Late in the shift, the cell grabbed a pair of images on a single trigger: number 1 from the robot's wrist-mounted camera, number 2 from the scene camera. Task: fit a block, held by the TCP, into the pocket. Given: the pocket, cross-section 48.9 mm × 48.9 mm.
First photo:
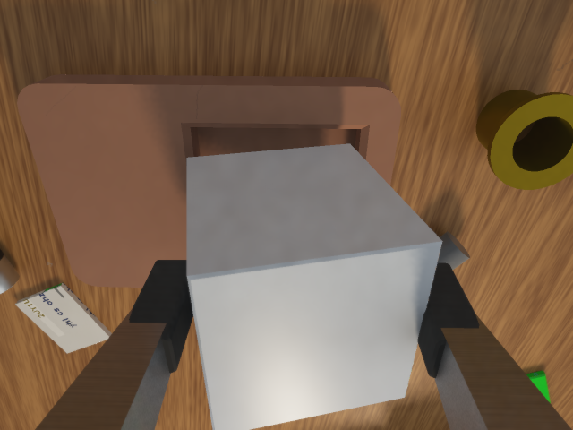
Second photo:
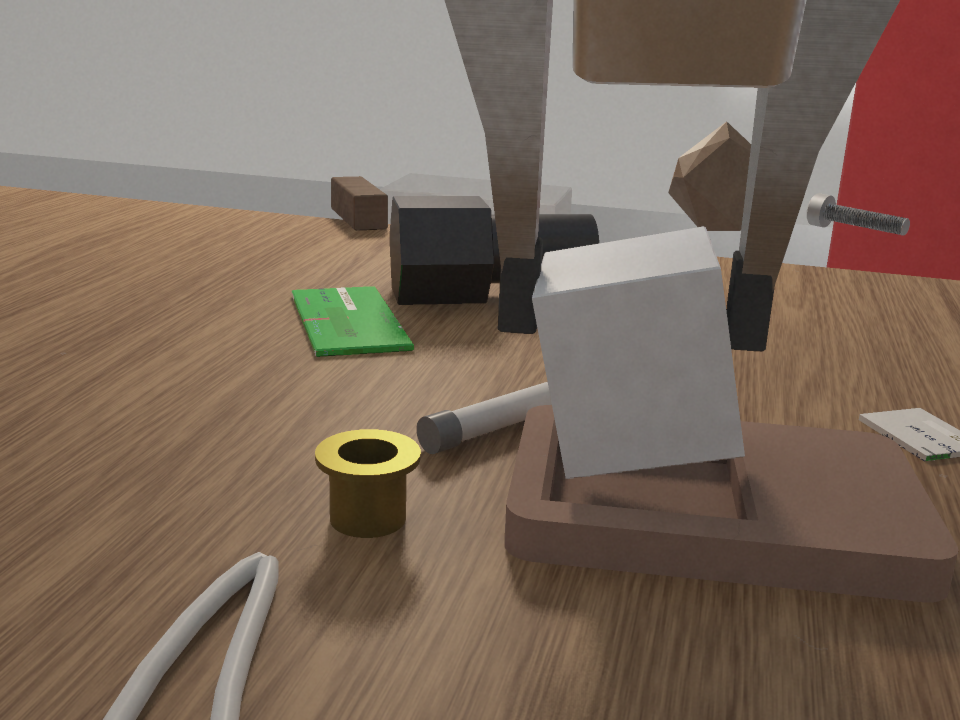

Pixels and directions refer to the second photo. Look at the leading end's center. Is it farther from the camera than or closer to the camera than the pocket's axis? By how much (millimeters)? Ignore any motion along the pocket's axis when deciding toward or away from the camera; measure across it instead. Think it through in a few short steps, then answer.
The second photo: leading end at (651, 433), pocket at (646, 463)
The first photo: leading end at (272, 219), pocket at (275, 205)
Let g be the gap along the axis, d the offset away from the second photo's camera, and s the offset to the right in the second photo
s ≈ 0.5 mm
In the second photo it looks 7.9 mm out along the axis: 0.9 g + 0.43 d = 7.9
In the first photo it looks 4.1 mm out along the axis: 0.5 g + 0.87 d + 0.03 s = 4.1
Solving: g = 9.0 mm, d = -0.5 mm
So: Closer, 0.5 mm
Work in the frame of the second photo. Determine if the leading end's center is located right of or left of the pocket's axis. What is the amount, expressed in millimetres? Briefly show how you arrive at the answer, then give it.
Leading end at (651, 433), pocket at (646, 463)
Gap along the axis ≈ 9.0 mm
Pushed straight in, it lands at (648, 464)
Its miss has a component of 1.9 px right
Scale that way ≈ 3.78 px/mm
Offset = 1.9 / 3.78 = 0.5 mm
So: Right, 0.5 mm
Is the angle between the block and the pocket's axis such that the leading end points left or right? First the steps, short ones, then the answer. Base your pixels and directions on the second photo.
Leading end at (651, 433)
30 mm back along its center line: (634, 326)
If it were straight, that would be at (662, 326)
The difference has a component of 27.9 px left
At about 3.96 px/mm, that's 27.9 / 3.96 = 7.0 mm
Its rear end leans asin(7.0 / 30) = 13° that way, so its leading end points right
So: Right
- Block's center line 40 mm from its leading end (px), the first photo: (307, 319)
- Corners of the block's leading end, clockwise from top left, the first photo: (188, 158), (347, 144), (337, 267), (206, 285)
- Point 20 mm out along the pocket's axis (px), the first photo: (272, 242)
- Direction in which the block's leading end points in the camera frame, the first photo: [-0.21, -0.50, 0.84]
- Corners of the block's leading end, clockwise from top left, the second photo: (574, 413), (725, 393), (742, 457), (568, 478)
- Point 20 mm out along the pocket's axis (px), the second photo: (653, 394)
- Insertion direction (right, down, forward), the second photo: [-0.04, 0.94, 0.35]
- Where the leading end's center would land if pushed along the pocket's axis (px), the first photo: (274, 204)
